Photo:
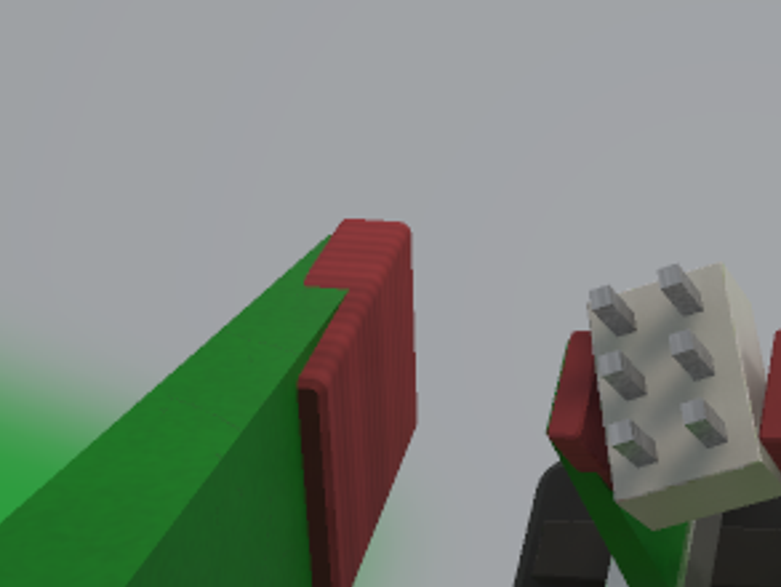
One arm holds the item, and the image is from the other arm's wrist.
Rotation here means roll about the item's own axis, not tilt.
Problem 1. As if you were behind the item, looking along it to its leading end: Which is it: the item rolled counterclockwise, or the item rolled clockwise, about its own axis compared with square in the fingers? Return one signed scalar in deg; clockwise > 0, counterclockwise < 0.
17.2
